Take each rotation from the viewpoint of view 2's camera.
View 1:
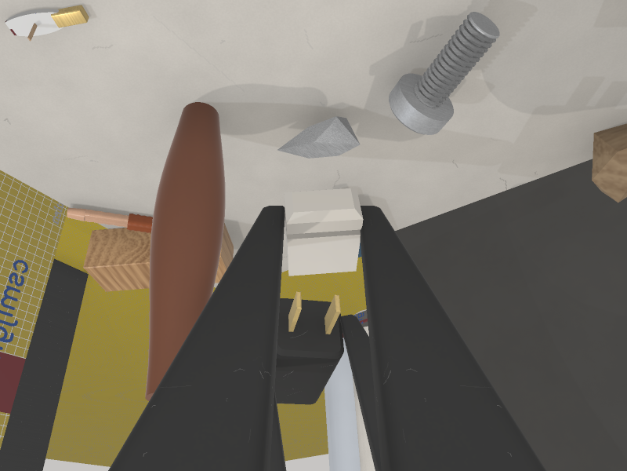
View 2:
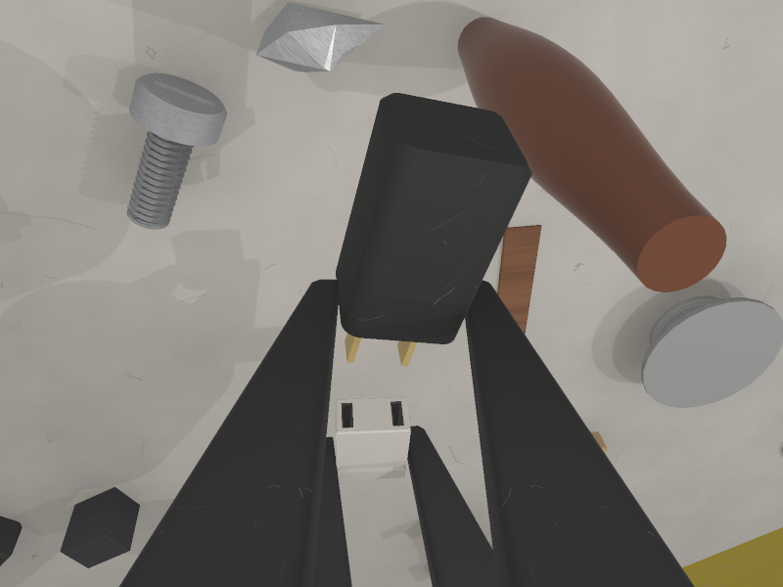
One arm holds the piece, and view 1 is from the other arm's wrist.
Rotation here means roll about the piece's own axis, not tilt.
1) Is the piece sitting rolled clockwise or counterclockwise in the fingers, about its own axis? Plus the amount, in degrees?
counterclockwise, 8 degrees
